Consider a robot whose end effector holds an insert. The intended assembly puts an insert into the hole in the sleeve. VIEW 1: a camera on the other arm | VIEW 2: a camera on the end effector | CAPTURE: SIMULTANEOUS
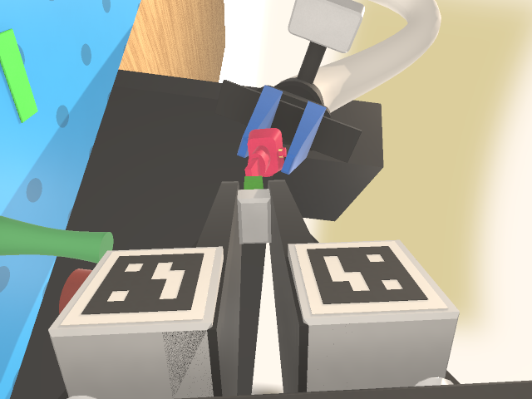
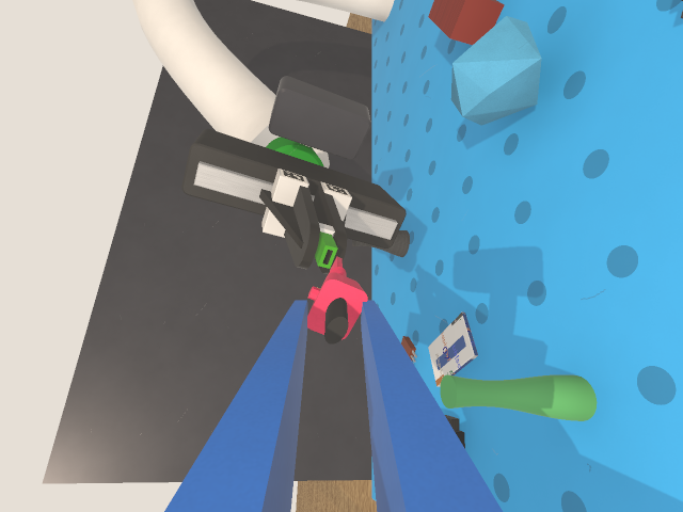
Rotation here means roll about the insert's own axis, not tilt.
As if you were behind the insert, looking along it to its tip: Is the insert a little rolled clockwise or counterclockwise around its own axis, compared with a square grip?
clockwise

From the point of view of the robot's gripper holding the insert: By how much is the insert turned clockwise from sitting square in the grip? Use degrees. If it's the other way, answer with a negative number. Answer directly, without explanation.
+25

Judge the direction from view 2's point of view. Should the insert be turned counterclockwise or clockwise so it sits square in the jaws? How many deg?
25° counterclockwise
